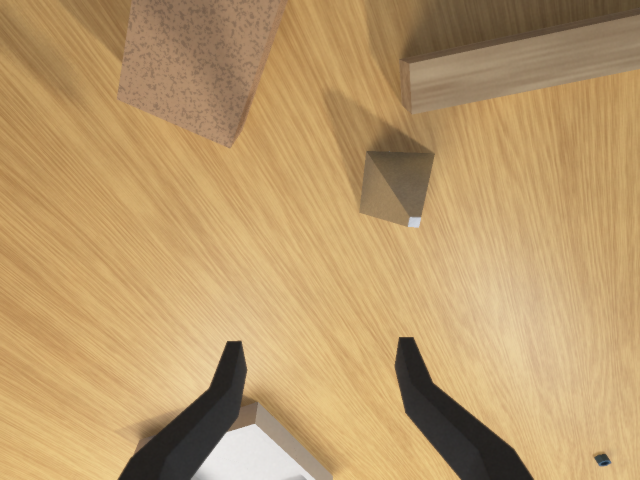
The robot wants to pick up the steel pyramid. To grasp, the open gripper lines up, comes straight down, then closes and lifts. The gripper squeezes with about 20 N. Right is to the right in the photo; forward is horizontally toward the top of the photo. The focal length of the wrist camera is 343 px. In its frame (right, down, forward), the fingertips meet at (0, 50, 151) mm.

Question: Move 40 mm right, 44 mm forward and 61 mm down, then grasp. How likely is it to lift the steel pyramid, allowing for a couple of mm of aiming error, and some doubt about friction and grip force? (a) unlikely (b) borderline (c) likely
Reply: b
